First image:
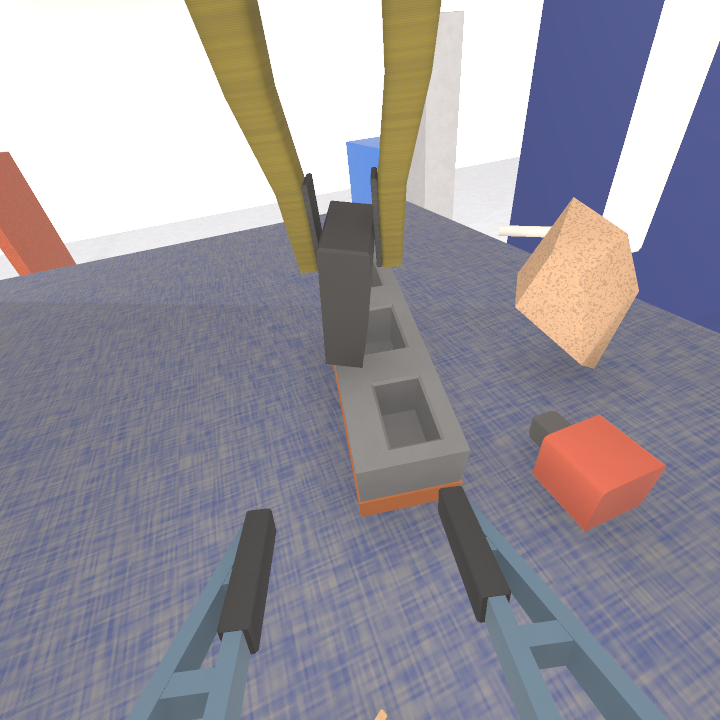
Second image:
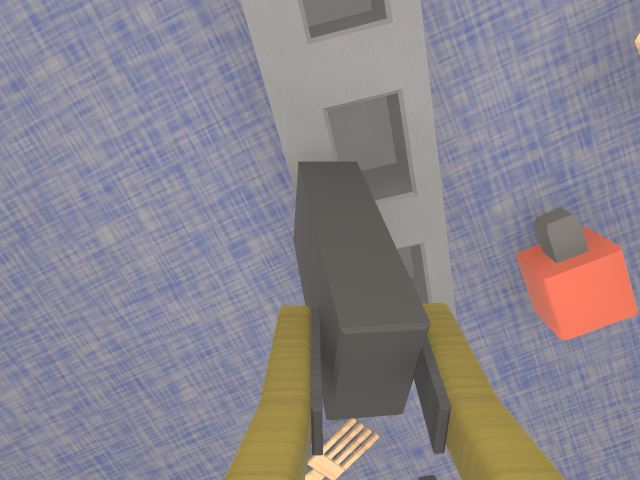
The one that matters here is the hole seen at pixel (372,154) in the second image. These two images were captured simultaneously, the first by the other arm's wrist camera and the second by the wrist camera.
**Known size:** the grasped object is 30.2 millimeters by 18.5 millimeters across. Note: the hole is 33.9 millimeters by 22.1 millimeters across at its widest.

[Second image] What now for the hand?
Tilt the grasped object's rear end 4 degrees to the left and 8 degrees nearer to the camera, pivoting on its tip. Roll it 17 degrees anticlockwise, as seen from its rear end. Shift the grasped object 19.3 mm to the right and 9.9 mm nearer to the camera. Then push it straight in.

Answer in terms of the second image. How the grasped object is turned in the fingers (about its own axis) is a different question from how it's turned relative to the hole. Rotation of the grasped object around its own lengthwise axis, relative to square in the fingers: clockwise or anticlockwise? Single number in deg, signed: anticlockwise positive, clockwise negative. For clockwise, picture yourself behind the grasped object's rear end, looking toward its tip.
-5

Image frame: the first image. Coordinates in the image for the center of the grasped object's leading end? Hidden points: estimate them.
[348, 343]

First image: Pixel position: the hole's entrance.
[378, 327]

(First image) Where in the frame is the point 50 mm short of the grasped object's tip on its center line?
[348, 269]

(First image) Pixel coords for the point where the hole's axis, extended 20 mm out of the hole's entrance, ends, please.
[377, 299]

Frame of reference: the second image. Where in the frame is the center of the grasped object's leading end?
[323, 201]

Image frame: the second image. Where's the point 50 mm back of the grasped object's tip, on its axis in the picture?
[355, 308]

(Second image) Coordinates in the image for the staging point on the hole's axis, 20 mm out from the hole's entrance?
[382, 178]

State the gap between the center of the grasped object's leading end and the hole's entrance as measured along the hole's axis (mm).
3.2 mm

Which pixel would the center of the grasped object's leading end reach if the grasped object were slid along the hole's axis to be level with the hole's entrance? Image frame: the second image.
[322, 197]

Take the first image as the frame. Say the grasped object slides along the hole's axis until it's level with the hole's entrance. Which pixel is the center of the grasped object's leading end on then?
[348, 347]

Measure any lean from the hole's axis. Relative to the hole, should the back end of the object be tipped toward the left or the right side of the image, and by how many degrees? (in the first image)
Toward the left side, 5 degrees

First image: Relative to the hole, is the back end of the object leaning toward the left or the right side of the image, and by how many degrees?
Toward the right side, 5 degrees
